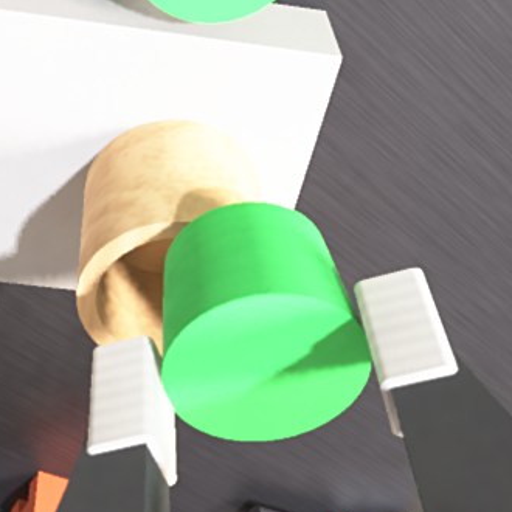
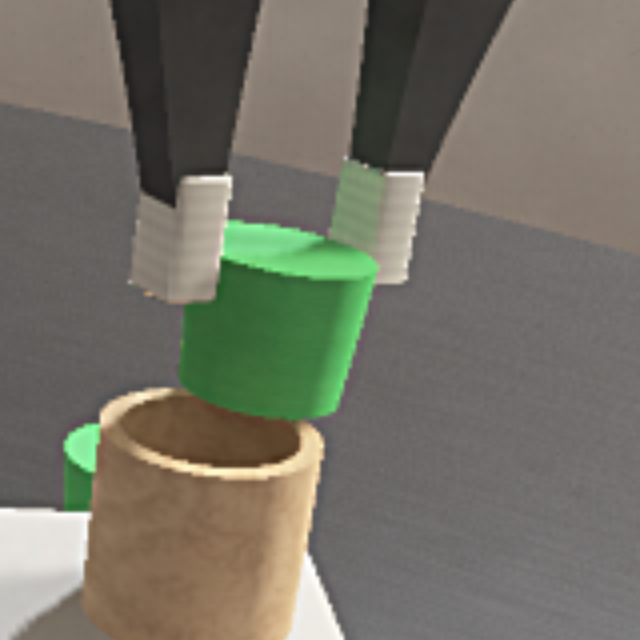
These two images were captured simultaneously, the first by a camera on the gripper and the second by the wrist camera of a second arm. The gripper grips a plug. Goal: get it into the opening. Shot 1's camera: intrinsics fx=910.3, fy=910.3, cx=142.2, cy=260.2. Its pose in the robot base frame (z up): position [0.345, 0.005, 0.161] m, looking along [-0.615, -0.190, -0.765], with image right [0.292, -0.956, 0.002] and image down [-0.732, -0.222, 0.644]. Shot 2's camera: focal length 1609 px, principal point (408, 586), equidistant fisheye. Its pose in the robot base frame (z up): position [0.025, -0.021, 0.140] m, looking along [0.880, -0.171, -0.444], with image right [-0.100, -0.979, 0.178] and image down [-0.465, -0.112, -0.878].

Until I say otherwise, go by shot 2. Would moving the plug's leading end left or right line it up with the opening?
Left

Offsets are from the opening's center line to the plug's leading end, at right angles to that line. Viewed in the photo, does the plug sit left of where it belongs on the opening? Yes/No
No

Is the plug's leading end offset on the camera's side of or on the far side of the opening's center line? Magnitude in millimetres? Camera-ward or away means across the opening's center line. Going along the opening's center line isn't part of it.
Far side, 13 mm

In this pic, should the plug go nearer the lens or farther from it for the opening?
Nearer

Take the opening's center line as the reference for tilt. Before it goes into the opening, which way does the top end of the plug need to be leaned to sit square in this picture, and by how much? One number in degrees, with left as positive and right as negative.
2°

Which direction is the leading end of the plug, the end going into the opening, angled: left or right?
left

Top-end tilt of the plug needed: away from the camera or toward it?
The top end needs tilting 2° toward the camera.

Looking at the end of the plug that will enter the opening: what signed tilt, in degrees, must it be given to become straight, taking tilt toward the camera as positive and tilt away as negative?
-2°
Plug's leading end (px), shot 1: (245, 267)
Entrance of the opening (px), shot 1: (178, 301)
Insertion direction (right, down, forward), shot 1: [0.00, -0.64, 0.76]
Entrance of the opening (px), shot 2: (211, 430)
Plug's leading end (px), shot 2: (258, 388)
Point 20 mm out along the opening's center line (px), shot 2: (230, 304)
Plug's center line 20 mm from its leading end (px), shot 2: (281, 266)
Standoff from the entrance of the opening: 3 mm
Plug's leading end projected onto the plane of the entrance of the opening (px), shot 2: (255, 405)
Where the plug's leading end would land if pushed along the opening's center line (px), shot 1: (243, 255)
